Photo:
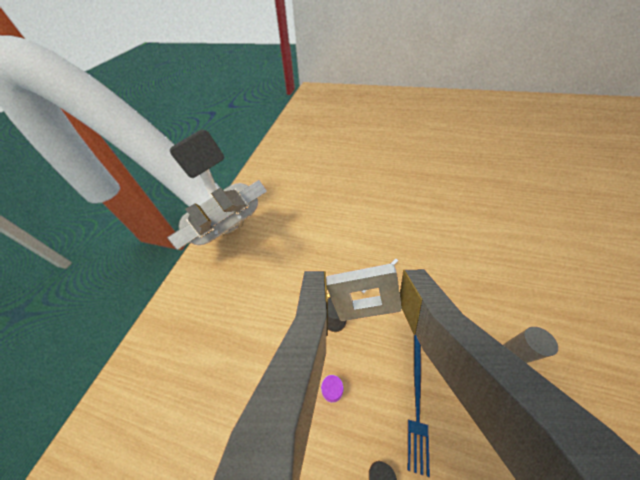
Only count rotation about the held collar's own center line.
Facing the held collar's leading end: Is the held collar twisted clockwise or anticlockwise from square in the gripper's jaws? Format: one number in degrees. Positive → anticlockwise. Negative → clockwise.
-15.3
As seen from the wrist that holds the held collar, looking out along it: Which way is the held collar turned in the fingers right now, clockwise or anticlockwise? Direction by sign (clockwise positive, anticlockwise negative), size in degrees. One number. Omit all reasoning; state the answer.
-15.3
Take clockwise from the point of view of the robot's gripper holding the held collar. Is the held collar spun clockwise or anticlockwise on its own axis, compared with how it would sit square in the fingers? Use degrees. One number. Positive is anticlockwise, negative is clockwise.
+15.3
